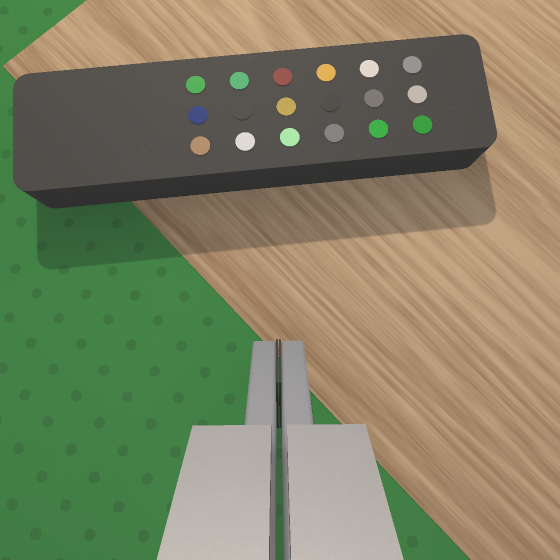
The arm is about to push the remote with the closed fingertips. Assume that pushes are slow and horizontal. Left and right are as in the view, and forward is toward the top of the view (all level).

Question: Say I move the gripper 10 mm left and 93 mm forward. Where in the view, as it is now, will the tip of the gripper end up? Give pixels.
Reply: (253, 114)

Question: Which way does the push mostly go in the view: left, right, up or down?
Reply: up

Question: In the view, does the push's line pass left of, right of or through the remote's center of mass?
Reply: Through it

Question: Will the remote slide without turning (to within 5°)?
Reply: Yes

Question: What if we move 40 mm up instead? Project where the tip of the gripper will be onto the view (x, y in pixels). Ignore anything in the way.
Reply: (278, 362)
